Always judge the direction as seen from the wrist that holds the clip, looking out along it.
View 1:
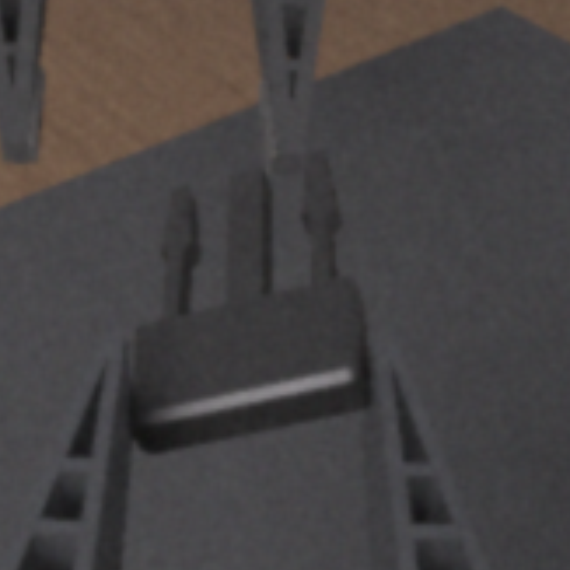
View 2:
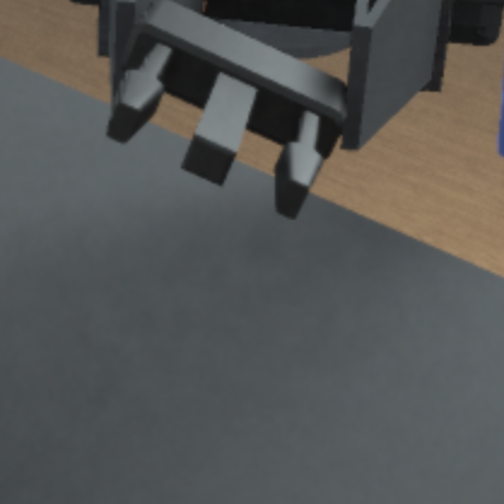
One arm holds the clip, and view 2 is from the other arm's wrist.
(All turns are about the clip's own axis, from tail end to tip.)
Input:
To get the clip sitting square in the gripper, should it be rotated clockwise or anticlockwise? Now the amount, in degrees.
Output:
Clockwise, 18.7°
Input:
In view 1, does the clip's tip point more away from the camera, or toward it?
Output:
Away
